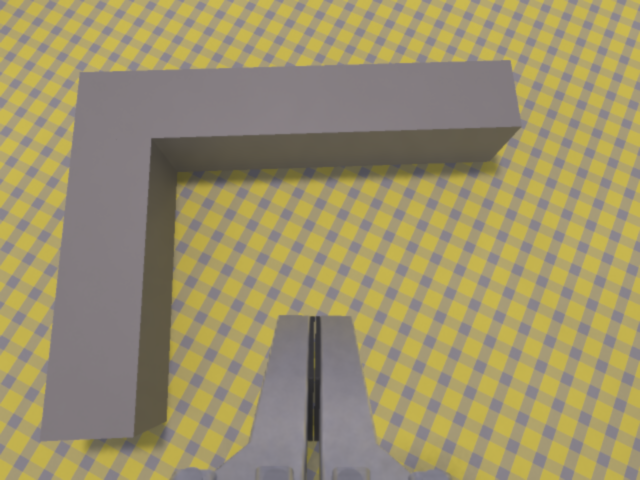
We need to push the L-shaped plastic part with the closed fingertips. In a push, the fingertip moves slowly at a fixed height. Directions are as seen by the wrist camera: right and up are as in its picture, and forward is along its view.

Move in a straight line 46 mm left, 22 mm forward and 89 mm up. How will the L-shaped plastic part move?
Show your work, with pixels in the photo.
The push goes from (314, 344) to (186, 82).
In the photo, it goes mostly up.
The center of mass is at (236, 178). Projected to the push's height, it's at (231, 167).
The push's line passes through the center of mass.
Pushing up, through the center of mass, slides it with almost no turn.
Answer: It slides along with almost no turn.
